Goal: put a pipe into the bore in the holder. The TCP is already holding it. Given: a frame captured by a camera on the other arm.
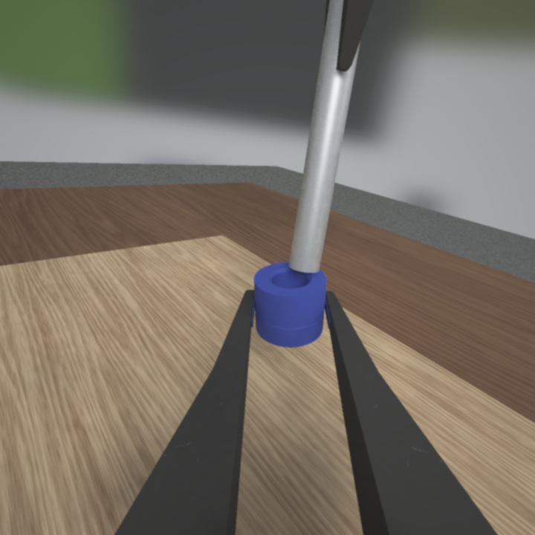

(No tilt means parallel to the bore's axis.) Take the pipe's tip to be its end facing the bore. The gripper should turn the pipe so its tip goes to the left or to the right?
So the tip goes to the right.
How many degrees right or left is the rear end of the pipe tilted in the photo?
7° right.
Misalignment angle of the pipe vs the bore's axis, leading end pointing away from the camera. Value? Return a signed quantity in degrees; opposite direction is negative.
-12
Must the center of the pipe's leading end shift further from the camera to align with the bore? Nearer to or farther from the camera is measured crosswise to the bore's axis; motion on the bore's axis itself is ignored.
no
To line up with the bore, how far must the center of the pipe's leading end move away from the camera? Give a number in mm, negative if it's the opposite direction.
-6.0
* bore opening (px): [289, 277]
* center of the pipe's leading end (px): [303, 268]
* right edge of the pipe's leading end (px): [318, 270]
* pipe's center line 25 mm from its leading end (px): [313, 212]
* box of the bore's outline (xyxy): [271, 269, 308, 286]
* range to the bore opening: 14.2 cm
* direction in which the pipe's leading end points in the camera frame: [-0.13, 0.96, 0.26]
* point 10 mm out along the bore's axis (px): [290, 256]
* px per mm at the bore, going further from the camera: 1.1
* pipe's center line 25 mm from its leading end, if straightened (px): [305, 214]
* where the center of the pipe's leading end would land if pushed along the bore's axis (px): [303, 271]
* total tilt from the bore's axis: 14°
